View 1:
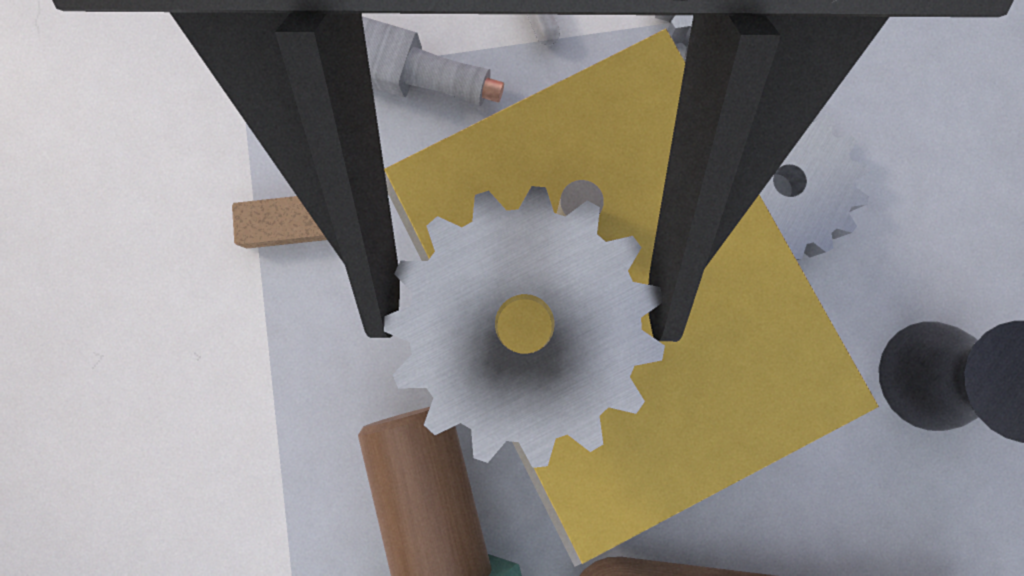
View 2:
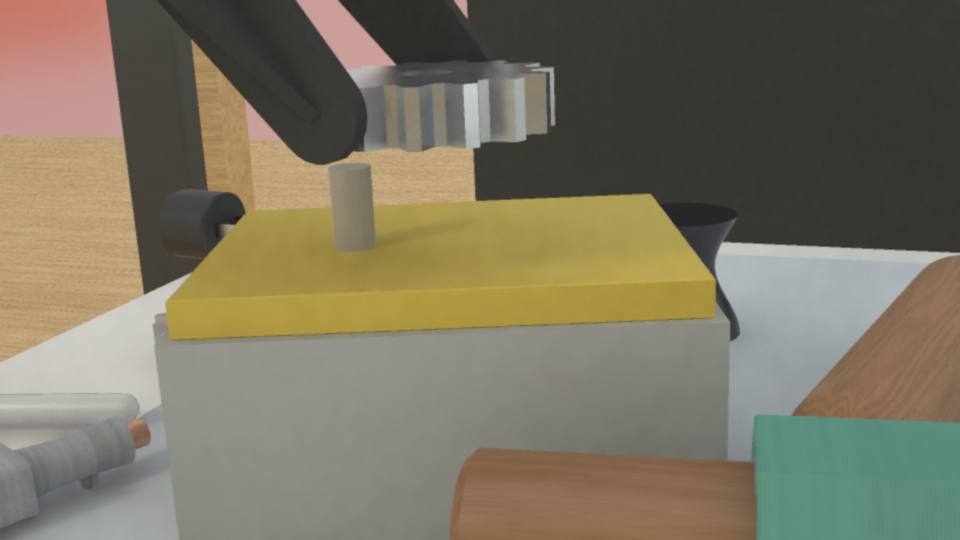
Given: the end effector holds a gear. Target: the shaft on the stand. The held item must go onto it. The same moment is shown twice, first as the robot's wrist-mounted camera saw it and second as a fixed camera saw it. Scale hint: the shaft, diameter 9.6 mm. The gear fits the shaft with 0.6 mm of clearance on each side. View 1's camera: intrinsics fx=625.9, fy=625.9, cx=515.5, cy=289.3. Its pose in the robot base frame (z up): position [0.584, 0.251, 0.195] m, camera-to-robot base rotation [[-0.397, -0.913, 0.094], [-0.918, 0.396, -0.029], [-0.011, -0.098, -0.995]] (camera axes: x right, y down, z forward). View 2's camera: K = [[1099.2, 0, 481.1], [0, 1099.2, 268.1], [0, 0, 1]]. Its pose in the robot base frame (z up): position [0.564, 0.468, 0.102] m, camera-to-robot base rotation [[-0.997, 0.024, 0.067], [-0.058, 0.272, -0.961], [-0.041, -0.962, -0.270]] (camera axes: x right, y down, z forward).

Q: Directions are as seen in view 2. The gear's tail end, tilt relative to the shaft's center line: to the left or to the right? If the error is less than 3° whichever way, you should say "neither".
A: neither
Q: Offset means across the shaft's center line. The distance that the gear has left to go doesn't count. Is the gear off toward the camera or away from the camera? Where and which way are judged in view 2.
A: toward the camera
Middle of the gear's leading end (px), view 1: (524, 326)
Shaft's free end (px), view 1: (582, 201)
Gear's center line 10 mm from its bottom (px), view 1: (524, 324)
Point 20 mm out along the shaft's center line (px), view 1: (591, 175)
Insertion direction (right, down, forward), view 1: [0.01, 0.10, 1.00]
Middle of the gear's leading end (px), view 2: (427, 130)
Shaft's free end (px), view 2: (349, 166)
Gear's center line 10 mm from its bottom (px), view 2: (425, 80)
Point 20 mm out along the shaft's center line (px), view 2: (342, 77)
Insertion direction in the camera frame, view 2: [0.04, 0.96, 0.27]
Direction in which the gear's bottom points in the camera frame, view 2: [0.04, 0.96, 0.27]
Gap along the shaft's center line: 11 mm
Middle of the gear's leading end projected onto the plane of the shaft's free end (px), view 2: (430, 184)
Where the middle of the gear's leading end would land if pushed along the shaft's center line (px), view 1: (524, 328)
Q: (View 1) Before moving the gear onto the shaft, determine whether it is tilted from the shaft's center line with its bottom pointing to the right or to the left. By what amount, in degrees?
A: 0°
